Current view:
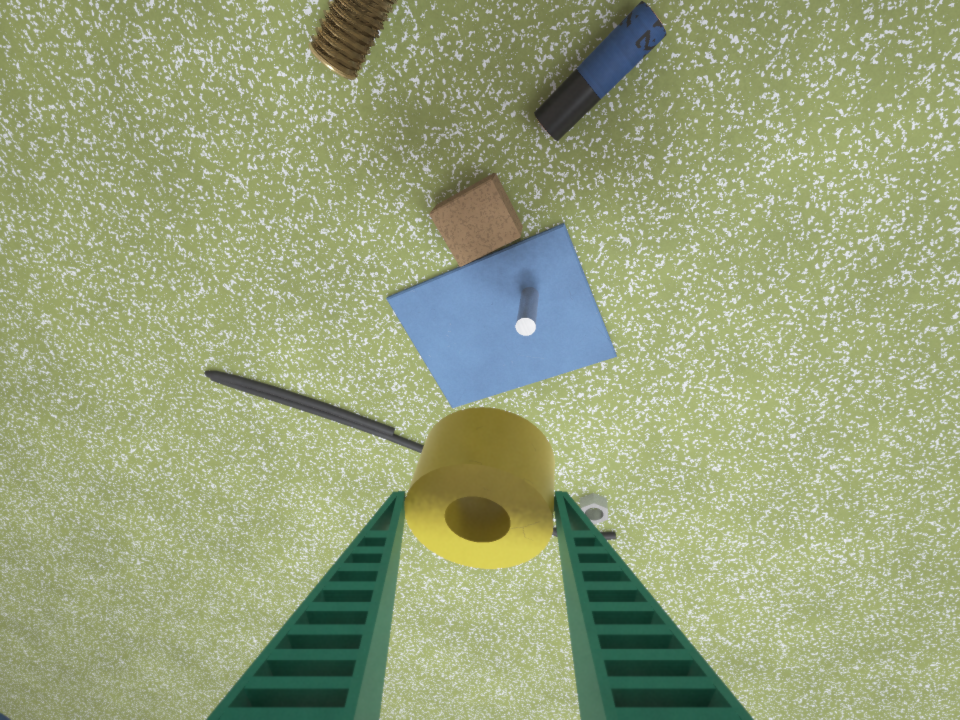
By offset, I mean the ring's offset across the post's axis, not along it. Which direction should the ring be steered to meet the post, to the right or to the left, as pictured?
It should be steered to the right.
